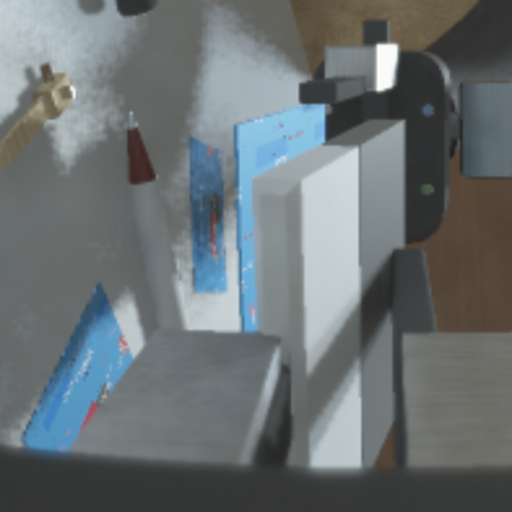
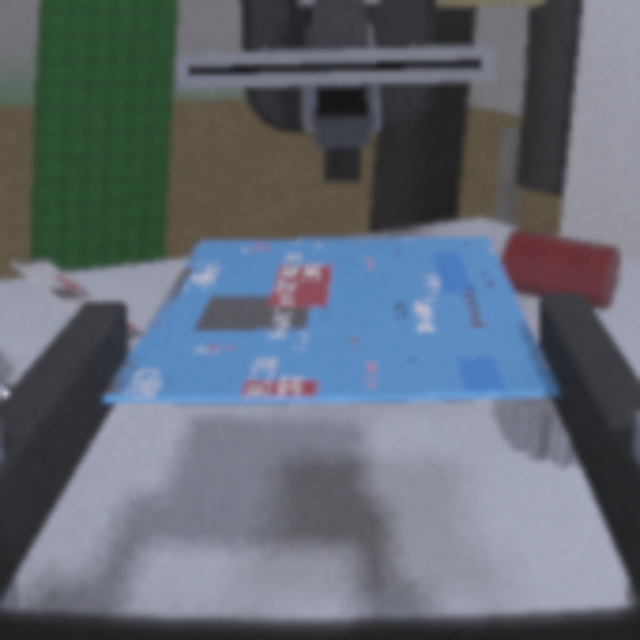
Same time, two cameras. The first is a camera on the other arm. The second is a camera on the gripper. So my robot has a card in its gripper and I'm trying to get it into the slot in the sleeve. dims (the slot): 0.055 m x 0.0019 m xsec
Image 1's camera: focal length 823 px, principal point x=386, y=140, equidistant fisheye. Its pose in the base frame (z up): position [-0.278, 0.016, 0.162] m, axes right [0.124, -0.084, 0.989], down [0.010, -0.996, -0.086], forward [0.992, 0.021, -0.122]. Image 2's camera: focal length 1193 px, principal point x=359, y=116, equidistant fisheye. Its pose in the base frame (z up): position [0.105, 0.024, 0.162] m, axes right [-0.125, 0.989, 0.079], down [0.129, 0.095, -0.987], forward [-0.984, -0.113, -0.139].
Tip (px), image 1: x=238, y=251
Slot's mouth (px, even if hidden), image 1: x=387, y=266
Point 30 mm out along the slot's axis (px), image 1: x=413, y=230
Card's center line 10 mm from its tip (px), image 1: x=252, y=241
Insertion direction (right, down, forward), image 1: [-0.21, 0.13, -0.97]
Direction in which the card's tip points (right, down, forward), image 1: [-0.14, 0.11, -0.98]
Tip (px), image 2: x=343, y=241
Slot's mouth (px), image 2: x=335, y=67
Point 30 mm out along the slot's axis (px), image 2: x=335, y=67
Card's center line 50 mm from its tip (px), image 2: x=337, y=315
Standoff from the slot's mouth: 0.9 mm
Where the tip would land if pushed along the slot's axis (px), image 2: x=343, y=240
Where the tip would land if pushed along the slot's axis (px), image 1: x=237, y=252
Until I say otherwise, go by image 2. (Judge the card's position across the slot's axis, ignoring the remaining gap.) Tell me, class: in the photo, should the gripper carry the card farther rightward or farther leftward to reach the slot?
It should carry it farther leftward.
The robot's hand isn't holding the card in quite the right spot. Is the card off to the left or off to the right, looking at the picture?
It's off to the right.
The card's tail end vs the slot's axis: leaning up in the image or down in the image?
Down
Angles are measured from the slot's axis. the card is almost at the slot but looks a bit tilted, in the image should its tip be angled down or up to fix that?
its tip should be angled down.
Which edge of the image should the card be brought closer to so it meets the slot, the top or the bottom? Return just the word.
top
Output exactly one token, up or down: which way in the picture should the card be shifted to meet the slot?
up
